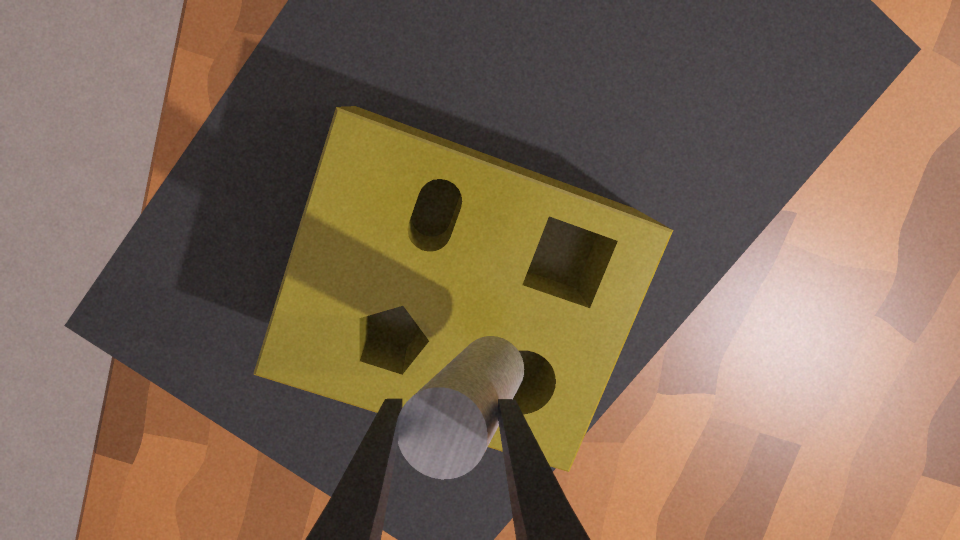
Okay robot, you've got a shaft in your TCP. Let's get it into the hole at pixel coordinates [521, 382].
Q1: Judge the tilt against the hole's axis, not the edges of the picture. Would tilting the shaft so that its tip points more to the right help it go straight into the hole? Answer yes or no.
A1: no
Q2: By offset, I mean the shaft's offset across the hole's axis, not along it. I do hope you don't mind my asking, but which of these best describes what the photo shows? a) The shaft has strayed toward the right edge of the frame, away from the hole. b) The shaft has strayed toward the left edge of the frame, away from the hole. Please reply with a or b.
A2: b
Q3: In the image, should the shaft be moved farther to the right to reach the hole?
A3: Yes
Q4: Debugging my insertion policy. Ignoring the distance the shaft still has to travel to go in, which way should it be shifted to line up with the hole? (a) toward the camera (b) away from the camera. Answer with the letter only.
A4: b
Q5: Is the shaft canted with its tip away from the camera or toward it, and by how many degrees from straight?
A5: Tip away from the camera, 12°
